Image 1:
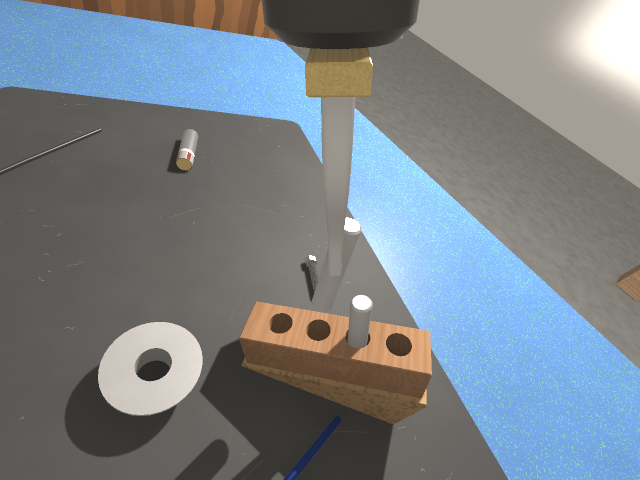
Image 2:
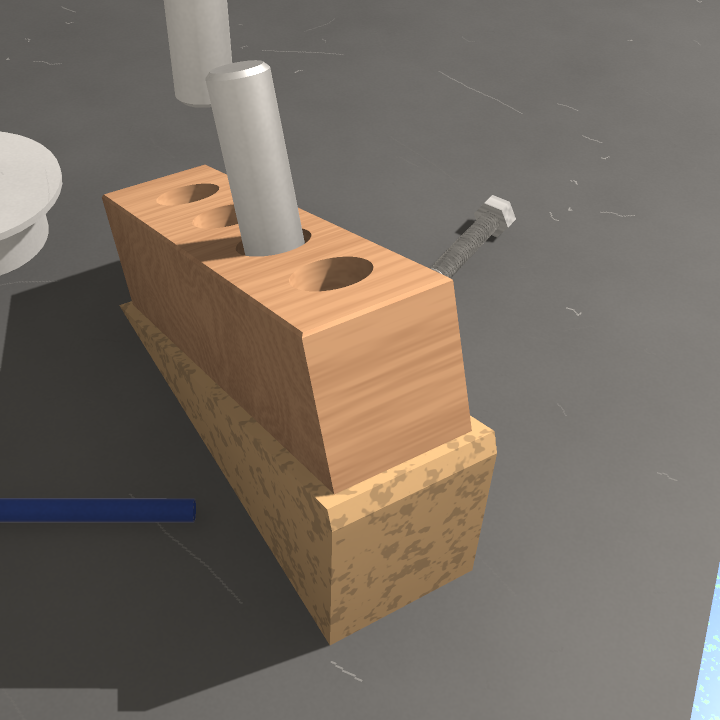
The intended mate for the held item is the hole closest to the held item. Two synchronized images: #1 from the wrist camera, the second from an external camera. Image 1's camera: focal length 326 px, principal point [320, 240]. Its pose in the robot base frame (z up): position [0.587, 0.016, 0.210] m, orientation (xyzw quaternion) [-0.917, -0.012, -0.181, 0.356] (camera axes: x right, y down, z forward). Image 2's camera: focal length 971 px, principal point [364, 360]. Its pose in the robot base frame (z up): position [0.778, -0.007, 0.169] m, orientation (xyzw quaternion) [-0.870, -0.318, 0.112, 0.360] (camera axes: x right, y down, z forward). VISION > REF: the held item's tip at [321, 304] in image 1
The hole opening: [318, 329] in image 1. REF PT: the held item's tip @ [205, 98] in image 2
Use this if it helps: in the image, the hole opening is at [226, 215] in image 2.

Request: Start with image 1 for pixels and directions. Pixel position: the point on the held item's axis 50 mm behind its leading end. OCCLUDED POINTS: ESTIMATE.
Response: [345, 235]
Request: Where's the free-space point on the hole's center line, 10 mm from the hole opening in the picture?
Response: [318, 320]
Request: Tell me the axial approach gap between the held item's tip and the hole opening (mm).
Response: 24 mm
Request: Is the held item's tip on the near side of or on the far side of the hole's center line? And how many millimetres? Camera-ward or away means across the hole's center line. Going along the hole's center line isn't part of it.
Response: 0 mm
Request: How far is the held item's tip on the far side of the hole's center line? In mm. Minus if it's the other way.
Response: 0
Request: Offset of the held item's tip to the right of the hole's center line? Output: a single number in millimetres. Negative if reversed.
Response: +2
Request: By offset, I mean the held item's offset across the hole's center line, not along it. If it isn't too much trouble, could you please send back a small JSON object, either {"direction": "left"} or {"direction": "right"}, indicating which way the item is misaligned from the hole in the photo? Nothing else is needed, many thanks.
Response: {"direction": "right"}
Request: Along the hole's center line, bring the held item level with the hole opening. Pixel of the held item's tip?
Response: [322, 329]
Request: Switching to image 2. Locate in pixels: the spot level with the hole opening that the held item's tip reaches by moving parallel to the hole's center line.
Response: [232, 217]
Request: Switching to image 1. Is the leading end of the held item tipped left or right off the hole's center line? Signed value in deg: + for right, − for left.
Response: -13
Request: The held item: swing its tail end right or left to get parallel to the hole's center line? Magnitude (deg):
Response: Left, 13 degrees
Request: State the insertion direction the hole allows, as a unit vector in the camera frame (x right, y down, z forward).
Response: [0.02, 0.75, 0.67]
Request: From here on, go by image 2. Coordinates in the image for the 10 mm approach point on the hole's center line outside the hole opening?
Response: [215, 169]
